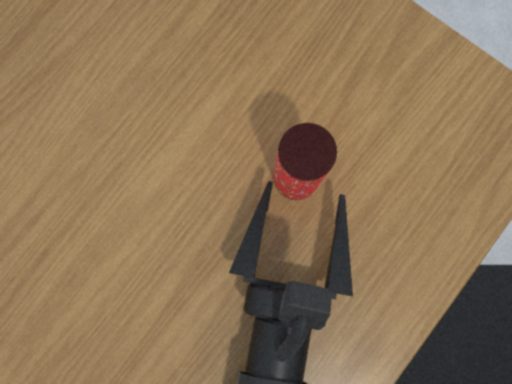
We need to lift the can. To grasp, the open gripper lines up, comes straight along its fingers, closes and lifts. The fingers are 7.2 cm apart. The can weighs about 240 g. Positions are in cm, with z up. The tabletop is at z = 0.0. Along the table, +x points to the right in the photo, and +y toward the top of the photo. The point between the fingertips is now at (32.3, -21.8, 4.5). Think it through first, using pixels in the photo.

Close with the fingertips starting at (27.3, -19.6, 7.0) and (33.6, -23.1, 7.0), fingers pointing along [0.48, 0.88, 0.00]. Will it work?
Open fingertips: (259, 163) and (321, 197)
Their height above the table: 7.0 cm
Way in: clear.
The fingers overlap it by 0.8 cm from their tips.
They meet a corner or a slope.
That's too steep for friction to hold.
Answer: No
